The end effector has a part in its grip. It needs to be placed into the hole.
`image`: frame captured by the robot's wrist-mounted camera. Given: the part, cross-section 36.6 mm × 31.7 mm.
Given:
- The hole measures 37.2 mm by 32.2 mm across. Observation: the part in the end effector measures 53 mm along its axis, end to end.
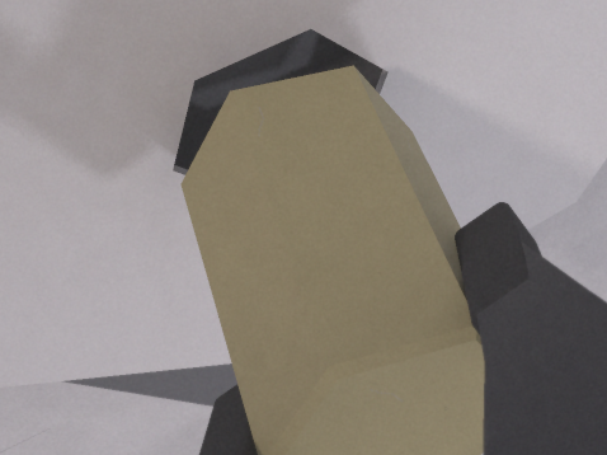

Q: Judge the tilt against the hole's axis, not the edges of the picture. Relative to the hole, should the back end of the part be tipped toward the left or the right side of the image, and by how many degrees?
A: Toward the right side, 3 degrees

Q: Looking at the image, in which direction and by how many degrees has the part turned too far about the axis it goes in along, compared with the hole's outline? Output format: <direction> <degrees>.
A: clockwise 13

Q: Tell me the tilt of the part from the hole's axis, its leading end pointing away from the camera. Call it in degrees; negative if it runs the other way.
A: 6

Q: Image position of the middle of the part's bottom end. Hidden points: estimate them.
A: (297, 152)

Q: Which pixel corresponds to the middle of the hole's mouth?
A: (282, 120)

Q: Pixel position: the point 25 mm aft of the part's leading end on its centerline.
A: (343, 268)

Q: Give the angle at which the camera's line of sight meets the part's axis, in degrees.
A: 44

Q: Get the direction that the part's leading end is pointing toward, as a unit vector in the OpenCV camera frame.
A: [-0.36, -0.66, 0.66]

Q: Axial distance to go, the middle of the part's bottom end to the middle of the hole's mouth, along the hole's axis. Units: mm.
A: 7.2 mm

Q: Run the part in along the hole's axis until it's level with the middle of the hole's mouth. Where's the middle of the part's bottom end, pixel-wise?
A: (282, 120)

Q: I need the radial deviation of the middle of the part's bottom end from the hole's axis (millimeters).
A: 0.0
